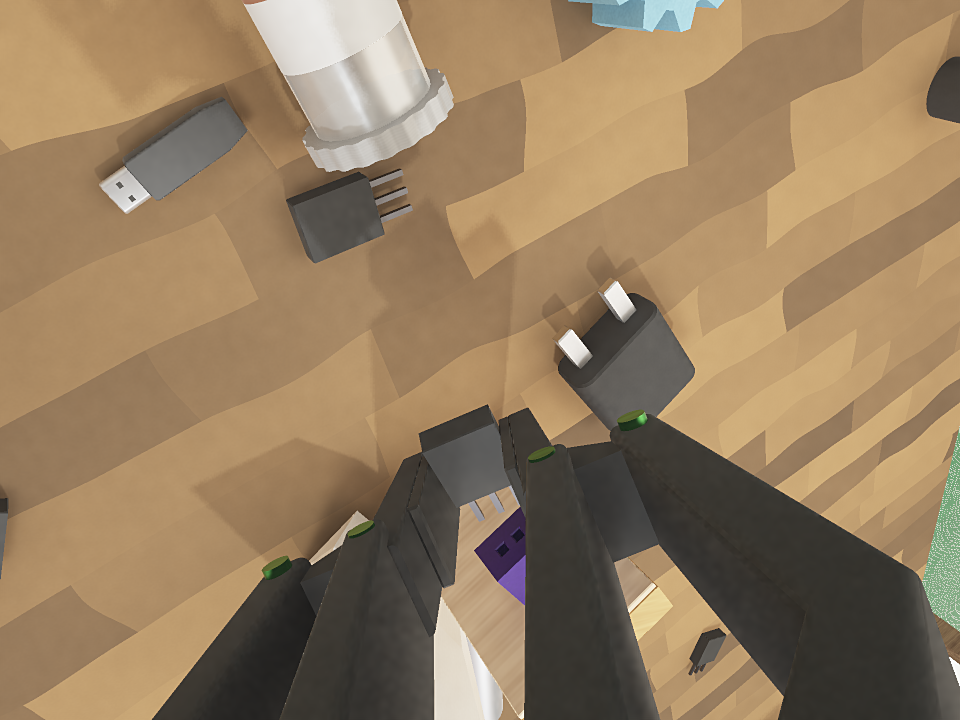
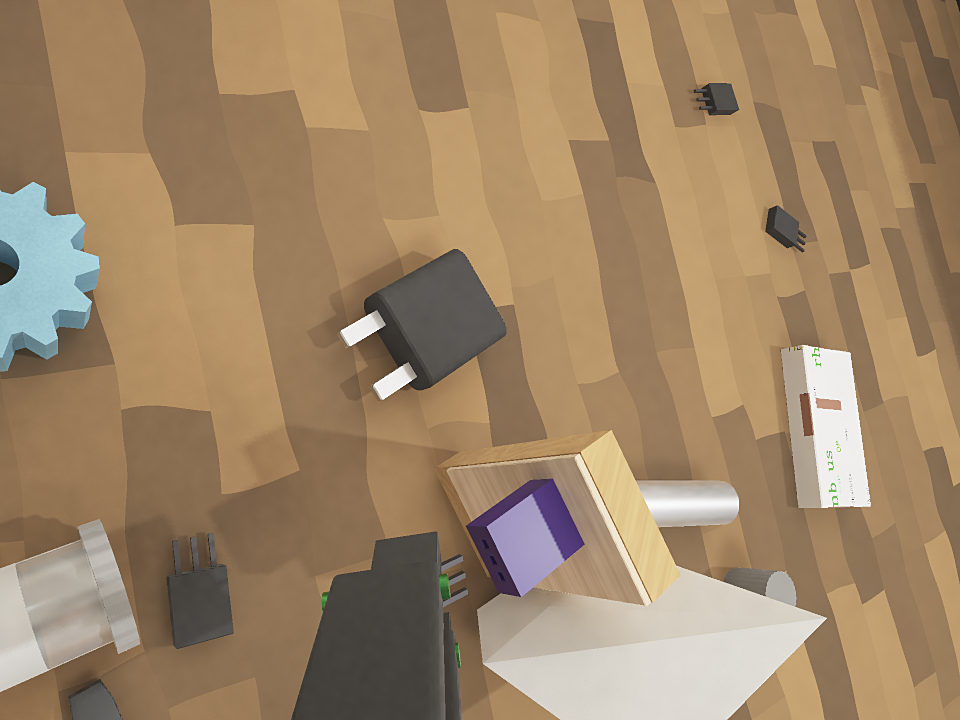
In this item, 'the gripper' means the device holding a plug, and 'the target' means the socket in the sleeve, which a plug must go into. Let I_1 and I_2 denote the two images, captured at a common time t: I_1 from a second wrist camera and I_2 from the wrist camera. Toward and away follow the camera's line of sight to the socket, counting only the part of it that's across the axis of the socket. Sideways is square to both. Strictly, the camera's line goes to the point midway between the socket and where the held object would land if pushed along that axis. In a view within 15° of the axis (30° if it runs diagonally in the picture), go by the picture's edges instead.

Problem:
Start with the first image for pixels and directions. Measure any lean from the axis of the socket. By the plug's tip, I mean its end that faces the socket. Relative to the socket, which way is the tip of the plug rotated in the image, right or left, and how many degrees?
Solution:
Left, 10 degrees
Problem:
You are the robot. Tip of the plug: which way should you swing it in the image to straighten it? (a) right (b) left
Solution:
a
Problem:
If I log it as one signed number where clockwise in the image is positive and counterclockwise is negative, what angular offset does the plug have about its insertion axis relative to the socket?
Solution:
19°
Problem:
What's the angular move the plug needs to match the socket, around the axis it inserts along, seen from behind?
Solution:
19 degrees counterclockwise
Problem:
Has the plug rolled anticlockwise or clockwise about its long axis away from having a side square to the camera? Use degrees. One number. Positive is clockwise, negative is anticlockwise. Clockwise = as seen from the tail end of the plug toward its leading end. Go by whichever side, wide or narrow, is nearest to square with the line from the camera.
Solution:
10
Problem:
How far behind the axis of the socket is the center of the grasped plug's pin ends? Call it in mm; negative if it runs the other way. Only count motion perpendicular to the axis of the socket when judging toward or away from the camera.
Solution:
2.1
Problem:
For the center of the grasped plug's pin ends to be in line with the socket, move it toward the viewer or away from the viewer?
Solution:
toward
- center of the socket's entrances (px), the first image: (517, 534)
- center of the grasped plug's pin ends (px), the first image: (501, 510)
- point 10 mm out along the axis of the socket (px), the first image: (499, 516)
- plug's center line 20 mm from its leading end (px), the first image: (472, 458)
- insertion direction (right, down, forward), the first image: [0.47, 0.60, 0.65]
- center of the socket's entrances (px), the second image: (492, 560)
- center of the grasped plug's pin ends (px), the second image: (463, 574)
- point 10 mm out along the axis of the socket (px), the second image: (465, 581)
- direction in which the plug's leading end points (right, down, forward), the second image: [0.81, -0.24, 0.54]
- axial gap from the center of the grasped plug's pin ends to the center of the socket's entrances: 8.5 mm
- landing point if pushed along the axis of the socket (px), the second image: (486, 556)
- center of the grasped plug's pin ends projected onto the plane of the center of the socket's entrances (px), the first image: (516, 525)
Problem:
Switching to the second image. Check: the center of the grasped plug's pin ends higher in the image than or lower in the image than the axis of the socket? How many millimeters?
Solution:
higher, 1.9 mm
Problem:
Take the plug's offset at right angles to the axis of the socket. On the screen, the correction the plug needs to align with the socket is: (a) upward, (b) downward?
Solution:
(b) downward
